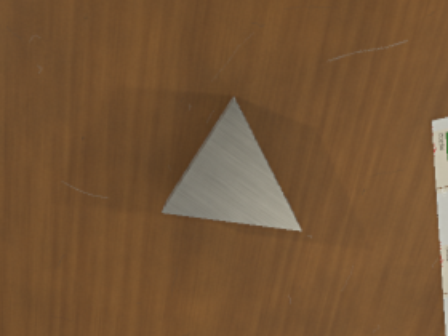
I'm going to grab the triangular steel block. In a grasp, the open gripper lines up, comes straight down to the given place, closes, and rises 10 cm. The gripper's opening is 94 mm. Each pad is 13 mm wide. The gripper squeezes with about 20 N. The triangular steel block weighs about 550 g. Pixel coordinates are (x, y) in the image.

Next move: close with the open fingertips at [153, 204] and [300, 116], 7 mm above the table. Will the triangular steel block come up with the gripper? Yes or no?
Yes
